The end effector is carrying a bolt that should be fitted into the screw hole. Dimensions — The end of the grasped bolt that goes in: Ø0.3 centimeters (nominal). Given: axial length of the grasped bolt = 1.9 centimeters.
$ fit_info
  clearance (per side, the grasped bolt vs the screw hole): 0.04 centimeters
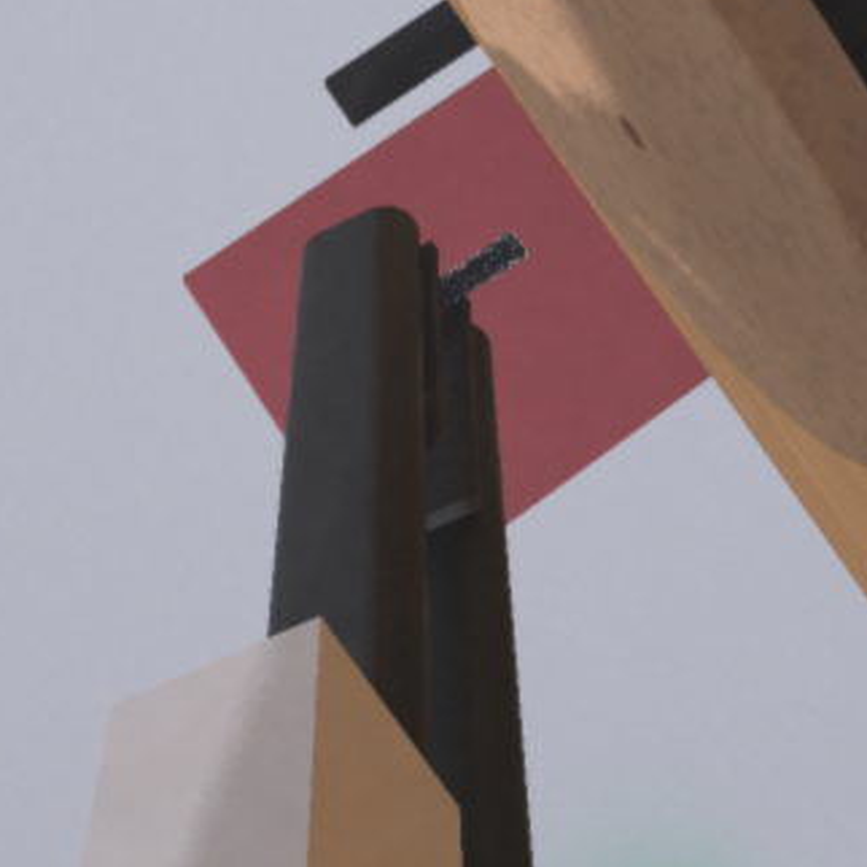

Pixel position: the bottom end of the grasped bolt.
[519, 242]
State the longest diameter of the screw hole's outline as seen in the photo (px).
42
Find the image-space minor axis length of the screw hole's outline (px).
9
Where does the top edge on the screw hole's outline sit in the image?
[620, 116]
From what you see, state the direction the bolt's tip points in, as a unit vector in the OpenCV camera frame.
[0.83, -0.53, 0.16]
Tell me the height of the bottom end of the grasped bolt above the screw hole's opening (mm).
14
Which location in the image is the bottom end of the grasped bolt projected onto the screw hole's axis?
[508, 219]
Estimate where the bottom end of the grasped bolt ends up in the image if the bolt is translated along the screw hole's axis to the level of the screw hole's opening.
[640, 157]
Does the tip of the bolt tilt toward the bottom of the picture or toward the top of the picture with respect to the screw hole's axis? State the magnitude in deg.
1 deg down
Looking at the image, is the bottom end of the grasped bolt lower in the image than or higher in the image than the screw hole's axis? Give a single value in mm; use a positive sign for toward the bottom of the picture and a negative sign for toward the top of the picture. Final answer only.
2
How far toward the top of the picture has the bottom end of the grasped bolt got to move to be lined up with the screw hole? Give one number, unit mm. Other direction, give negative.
2
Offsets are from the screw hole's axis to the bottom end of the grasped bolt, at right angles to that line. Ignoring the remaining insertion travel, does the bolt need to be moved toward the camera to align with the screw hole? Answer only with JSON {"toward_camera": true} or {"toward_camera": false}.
{"toward_camera": true}
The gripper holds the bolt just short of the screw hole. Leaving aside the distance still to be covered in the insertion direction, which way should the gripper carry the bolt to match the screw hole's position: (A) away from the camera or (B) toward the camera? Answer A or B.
B
